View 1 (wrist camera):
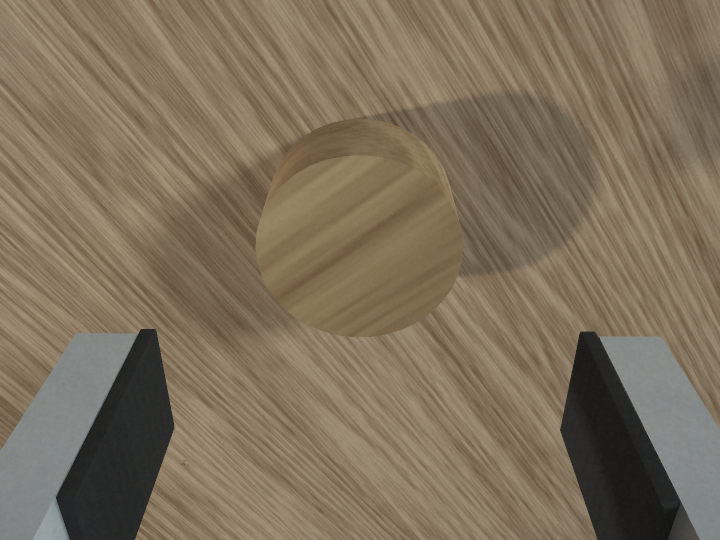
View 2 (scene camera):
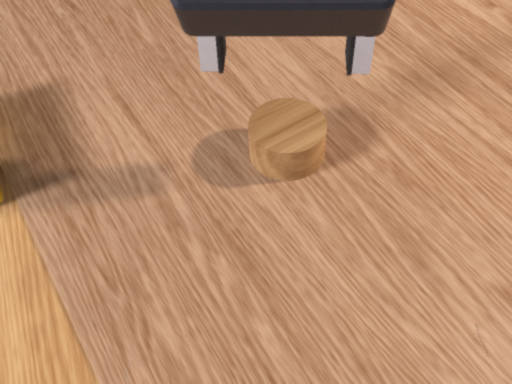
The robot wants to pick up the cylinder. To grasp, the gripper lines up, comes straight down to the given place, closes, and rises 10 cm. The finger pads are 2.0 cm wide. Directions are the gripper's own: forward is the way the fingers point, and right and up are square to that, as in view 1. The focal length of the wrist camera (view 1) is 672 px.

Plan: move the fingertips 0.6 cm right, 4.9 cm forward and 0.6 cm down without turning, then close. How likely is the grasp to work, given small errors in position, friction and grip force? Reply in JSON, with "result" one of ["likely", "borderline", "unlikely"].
{"result": "borderline"}

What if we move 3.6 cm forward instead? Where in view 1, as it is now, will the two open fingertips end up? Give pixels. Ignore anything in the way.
(213, 263) and (522, 264)

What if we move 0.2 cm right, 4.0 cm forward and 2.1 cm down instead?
(236, 338) and (516, 340)

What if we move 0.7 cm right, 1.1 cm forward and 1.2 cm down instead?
(230, 391) and (578, 394)

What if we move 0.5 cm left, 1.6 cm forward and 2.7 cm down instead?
(184, 435) and (502, 438)

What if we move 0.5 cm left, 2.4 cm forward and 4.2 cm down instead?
(201, 458) and (488, 461)

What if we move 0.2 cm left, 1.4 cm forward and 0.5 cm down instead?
(179, 349) and (532, 352)
